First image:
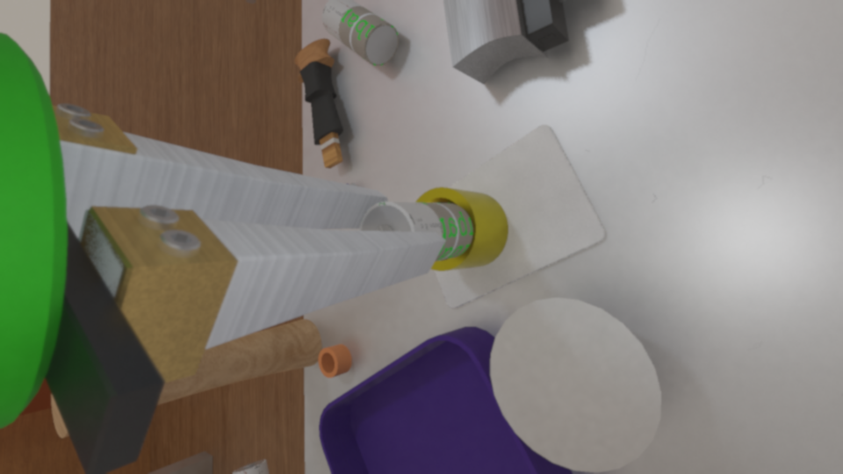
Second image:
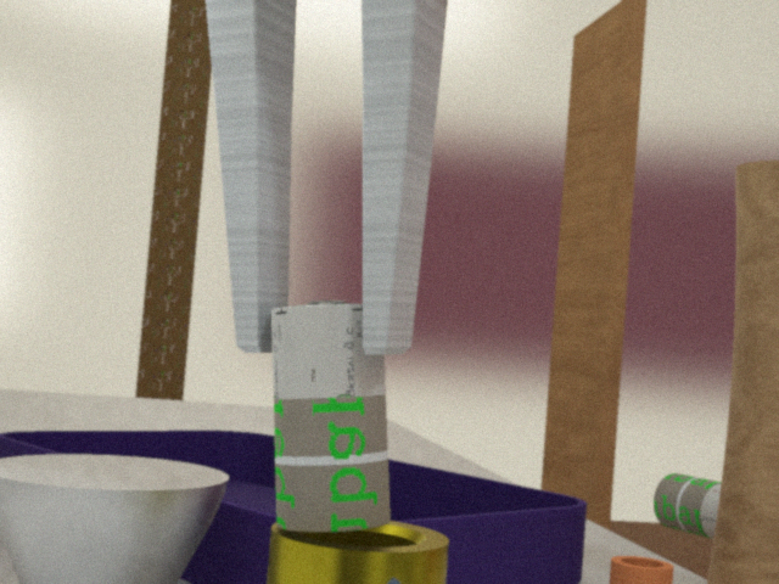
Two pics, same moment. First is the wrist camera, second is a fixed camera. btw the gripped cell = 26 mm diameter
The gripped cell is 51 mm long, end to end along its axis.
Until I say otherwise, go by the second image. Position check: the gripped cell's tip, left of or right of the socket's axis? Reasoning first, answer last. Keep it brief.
Tip at [333, 524], socket at [360, 533]
Gap along the axis ≈ 1.5 mm
Pushed straight in, it lands at [333, 531]
Its miss has a component of 27.1 px left
Scale that way ≈ 4.35 px/mm
Offset = 27.1 / 4.35 = 6.2 mm
Answer: Left

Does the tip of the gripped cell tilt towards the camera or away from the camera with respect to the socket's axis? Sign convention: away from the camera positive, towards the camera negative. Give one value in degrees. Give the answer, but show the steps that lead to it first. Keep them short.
If it were straight, the gripped cell would be seen about 80° from end-on
It's seen about 82° from end-on
Its rear end leans 82 - 80 = 2° away from the camera, so its tip points towards the camera
Answer: -2

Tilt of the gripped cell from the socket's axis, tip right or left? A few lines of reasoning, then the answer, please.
Tip at [333, 524]
50 mm back along its center line: [327, 307]
If it were straight, that would be at [351, 307]
The difference has a component of 24.2 px left
At about 4.31 px/mm, that's 24.2 / 4.31 = 5.6 mm
Its rear end leans asin(5.6 / 50) = 6° that way, so its tip points right
Answer: Right

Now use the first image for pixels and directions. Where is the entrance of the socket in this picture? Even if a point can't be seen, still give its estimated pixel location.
[439, 229]

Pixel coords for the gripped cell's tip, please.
[448, 230]

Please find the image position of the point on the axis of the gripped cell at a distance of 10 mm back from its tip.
[437, 231]

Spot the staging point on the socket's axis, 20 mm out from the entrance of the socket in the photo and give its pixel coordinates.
[413, 228]

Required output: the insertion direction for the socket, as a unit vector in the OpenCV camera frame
[0.62, 0.01, 0.79]

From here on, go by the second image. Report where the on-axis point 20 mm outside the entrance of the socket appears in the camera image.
[367, 445]

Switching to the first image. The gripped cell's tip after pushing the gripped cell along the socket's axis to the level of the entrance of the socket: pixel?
[449, 230]

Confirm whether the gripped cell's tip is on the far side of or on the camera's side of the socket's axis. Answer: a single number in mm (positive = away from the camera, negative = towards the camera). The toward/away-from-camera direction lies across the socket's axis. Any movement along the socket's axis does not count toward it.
-6.2

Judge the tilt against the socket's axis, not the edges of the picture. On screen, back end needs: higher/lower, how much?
Higher, 3°

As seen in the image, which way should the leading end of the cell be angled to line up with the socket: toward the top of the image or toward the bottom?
bottom
